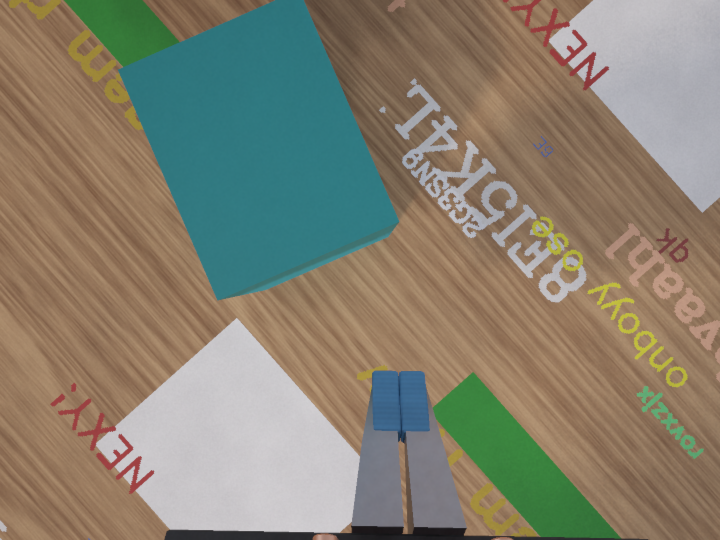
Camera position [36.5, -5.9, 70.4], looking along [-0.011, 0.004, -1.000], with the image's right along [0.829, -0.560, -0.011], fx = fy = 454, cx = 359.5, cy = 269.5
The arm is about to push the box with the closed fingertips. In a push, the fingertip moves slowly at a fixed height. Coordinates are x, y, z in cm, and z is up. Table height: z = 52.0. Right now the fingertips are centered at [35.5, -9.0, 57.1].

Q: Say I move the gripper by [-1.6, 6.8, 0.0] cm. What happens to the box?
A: It slides, and turns clockwise by about 30° (seen from above).

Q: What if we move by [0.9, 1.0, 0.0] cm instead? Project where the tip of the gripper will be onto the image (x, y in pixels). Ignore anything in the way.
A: [404, 329]

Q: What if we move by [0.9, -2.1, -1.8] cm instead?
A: [451, 401]

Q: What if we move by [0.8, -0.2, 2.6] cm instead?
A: [438, 389]

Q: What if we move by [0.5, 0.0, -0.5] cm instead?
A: [408, 363]

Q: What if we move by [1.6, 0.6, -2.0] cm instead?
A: [423, 320]

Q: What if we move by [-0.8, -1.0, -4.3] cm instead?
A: [387, 383]
